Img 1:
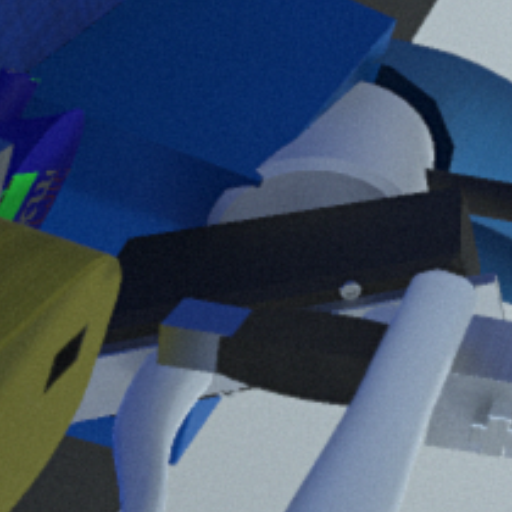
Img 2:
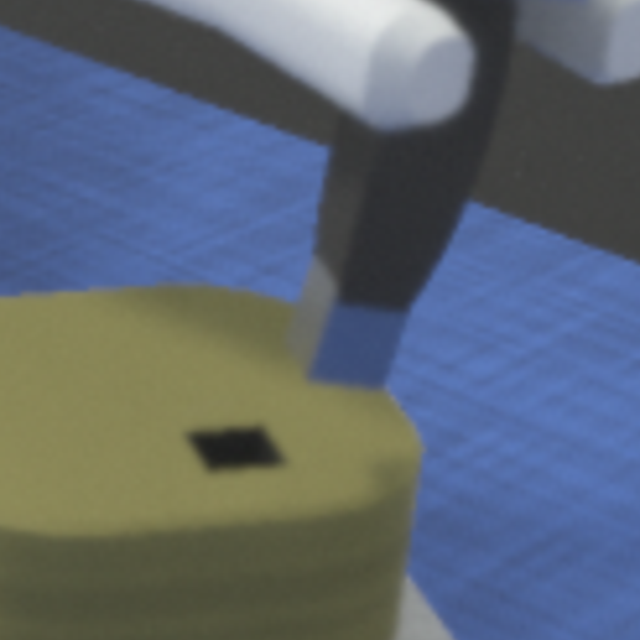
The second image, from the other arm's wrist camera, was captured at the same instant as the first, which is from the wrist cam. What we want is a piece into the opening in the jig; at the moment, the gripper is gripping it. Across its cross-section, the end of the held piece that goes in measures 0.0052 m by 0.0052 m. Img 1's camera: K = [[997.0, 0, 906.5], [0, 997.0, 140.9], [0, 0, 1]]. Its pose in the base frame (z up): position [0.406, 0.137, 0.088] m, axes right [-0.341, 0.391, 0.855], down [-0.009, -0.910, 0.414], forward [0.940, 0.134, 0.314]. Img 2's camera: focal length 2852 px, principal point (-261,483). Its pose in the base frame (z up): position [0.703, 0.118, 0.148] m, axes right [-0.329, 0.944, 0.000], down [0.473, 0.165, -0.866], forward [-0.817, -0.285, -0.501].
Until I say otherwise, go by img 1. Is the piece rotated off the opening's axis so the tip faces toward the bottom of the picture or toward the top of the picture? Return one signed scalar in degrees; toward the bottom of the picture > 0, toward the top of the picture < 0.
9
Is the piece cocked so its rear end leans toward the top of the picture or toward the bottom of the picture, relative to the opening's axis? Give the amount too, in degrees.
9° up
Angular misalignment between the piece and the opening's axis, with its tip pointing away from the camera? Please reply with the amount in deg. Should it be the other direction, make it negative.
6
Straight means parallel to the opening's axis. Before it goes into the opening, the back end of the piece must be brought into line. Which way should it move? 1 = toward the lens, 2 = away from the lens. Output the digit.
2
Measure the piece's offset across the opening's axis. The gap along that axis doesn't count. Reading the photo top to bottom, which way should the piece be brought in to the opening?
Toward the bottom
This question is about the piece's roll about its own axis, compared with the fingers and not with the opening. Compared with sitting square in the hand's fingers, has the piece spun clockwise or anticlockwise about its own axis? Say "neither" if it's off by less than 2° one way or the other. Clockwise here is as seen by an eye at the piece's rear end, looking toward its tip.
clockwise
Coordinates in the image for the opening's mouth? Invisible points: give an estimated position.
(66,357)
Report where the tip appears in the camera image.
(170,330)
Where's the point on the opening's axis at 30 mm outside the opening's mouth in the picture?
(357,447)
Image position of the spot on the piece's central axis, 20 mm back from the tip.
(367,363)
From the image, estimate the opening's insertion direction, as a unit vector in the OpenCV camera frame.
[-0.85, -0.41, -0.31]
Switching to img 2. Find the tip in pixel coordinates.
(332,367)
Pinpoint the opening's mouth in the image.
(235,448)
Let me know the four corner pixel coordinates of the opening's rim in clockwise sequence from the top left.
(184,432), (261,425), (288,464), (209,471)
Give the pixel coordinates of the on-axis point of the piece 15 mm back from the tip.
(403,157)
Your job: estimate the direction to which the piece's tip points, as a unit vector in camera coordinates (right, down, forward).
[-0.19, 0.85, 0.49]
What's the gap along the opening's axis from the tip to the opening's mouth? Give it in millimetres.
7 mm
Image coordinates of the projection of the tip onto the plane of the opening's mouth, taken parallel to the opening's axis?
(321,465)
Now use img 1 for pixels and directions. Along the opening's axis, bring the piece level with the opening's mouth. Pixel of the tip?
(95,306)
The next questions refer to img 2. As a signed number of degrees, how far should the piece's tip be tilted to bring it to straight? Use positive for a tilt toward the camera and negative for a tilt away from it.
-2°
